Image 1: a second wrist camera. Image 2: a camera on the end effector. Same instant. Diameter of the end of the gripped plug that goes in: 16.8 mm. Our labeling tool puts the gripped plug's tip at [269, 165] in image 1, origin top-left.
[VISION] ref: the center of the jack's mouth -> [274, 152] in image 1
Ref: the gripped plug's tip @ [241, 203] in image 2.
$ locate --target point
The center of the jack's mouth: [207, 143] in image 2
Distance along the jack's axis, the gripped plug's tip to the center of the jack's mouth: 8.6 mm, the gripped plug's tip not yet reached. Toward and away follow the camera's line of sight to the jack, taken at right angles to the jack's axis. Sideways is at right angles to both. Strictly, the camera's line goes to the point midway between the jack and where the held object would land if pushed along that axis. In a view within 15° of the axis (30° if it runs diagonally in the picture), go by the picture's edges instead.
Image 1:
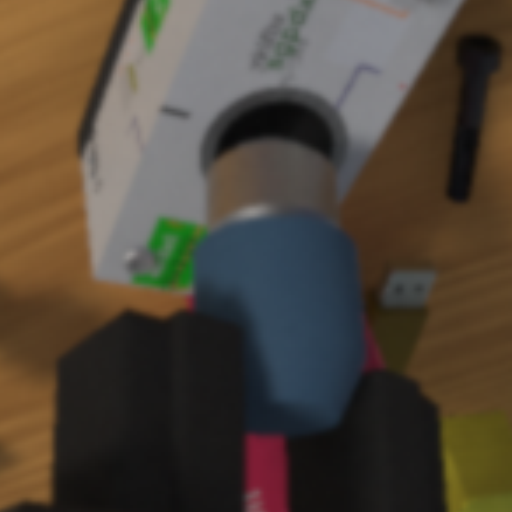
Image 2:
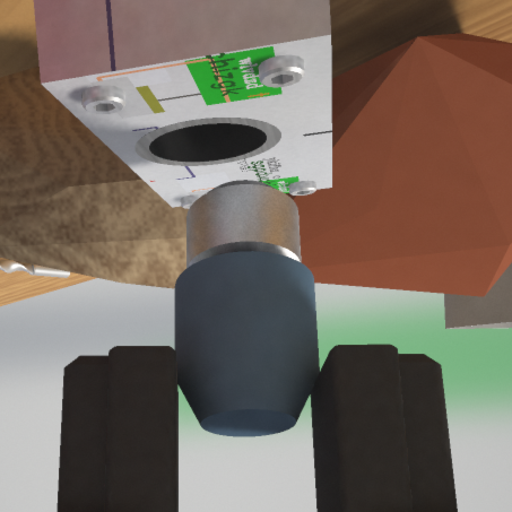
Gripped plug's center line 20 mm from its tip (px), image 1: [277, 302]
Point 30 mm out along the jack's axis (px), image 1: [331, 296]
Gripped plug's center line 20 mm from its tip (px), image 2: [245, 325]
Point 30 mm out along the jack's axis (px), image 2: [221, 347]
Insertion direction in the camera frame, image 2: [-0.07, -0.99, -0.08]
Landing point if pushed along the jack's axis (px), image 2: [237, 145]
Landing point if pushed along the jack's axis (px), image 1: [256, 130]

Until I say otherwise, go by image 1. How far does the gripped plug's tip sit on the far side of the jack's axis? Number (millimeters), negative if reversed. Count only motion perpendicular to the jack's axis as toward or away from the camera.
-4.7

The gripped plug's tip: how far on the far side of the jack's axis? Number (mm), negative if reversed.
-4.7

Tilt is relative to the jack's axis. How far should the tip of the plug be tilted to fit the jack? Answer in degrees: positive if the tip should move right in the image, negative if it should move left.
-15°

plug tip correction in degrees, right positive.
-15

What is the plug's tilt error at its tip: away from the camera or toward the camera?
The tip is off by 16° toward the camera.

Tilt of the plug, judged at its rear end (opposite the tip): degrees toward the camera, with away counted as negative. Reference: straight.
-16°

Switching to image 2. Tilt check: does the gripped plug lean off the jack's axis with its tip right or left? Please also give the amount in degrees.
2° right
